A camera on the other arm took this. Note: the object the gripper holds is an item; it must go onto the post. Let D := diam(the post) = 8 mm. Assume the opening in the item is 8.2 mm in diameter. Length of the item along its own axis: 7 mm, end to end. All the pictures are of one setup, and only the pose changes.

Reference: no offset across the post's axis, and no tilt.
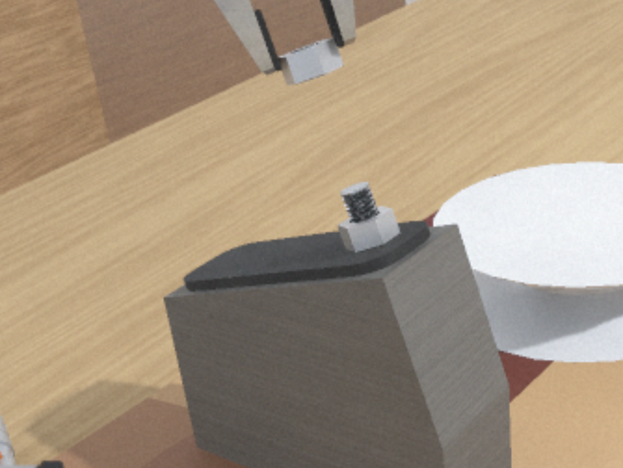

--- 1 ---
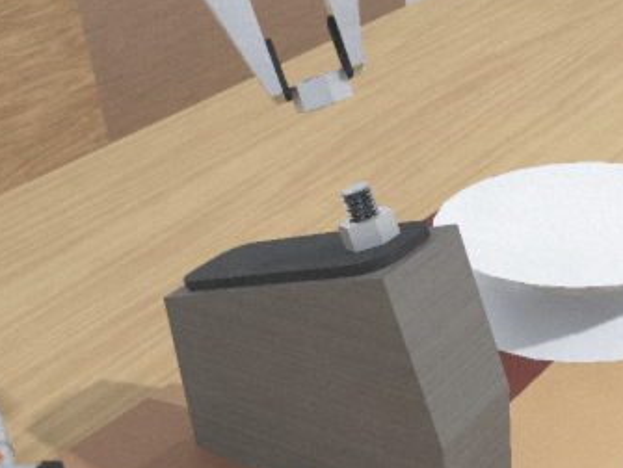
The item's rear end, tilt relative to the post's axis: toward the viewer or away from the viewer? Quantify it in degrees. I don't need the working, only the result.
Away, 3°

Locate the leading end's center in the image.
(325, 104)

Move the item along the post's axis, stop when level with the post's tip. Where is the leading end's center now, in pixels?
(353, 185)

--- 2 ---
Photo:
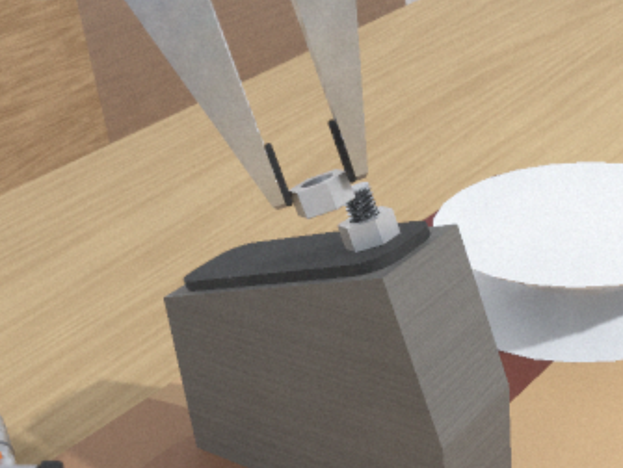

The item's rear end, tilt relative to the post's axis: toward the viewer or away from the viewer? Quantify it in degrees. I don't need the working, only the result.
0°

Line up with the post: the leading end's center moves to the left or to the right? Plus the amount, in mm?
Right, 7.8 mm

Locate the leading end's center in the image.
(327, 207)

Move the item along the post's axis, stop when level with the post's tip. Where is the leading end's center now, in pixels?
(327, 208)

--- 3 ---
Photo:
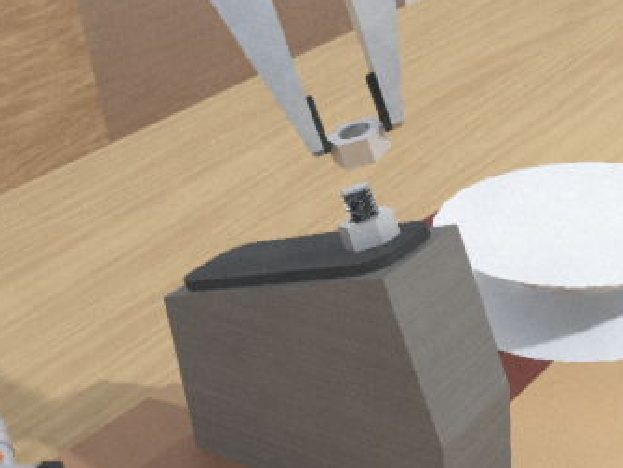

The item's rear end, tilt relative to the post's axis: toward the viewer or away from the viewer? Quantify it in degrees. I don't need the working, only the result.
Toward, 14°

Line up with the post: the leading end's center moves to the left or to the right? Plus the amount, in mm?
Left, 4.5 mm

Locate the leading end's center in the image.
(362, 155)

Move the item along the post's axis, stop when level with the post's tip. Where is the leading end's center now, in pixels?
(371, 180)

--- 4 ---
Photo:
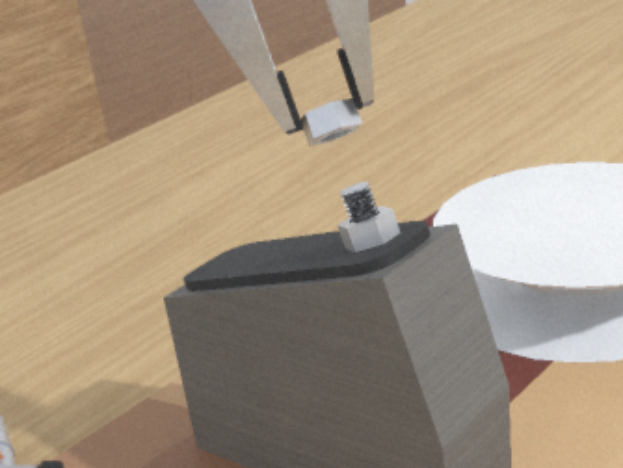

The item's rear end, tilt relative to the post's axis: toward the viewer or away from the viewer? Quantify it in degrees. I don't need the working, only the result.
Away, 17°

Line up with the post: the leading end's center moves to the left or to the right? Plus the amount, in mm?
Right, 0.1 mm

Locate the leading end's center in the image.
(335, 135)

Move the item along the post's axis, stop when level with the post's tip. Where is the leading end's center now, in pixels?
(352, 184)

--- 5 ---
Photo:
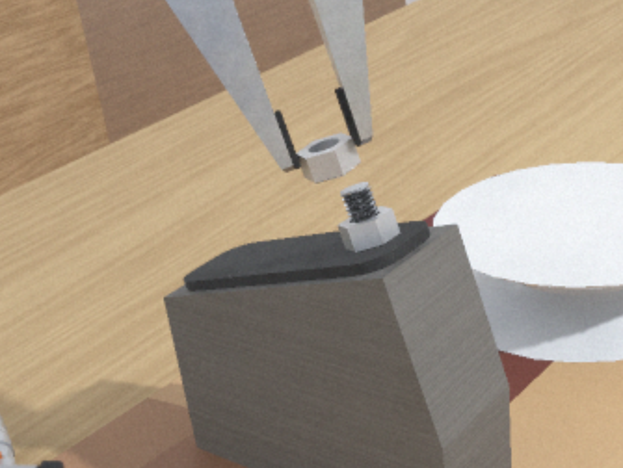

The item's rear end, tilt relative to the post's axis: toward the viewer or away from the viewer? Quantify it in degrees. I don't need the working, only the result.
Toward, 7°

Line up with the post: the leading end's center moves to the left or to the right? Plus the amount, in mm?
Right, 3.7 mm

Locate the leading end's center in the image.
(332, 170)

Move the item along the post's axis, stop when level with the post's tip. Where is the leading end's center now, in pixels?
(340, 192)

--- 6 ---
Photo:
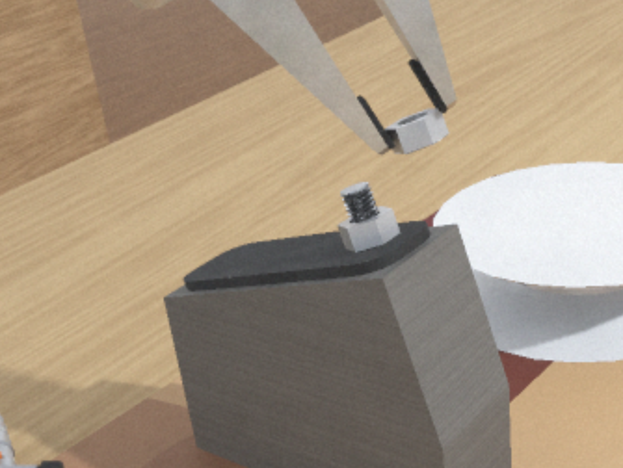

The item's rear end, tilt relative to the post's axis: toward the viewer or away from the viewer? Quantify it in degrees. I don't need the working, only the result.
0°

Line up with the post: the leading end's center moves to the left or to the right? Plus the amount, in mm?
Left, 19.3 mm

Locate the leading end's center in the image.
(421, 144)

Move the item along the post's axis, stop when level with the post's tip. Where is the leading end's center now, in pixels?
(425, 157)

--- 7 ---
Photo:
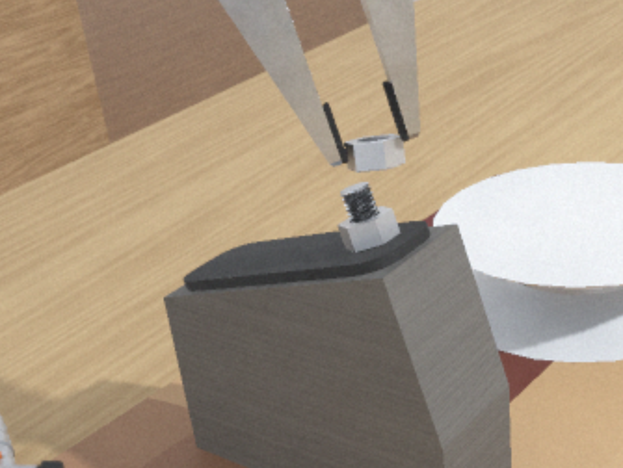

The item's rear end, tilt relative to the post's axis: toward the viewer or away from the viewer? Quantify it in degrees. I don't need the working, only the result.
Away, 1°

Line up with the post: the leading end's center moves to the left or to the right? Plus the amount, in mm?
Left, 6.9 mm

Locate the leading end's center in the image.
(376, 166)

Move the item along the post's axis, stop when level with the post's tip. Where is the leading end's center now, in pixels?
(380, 178)
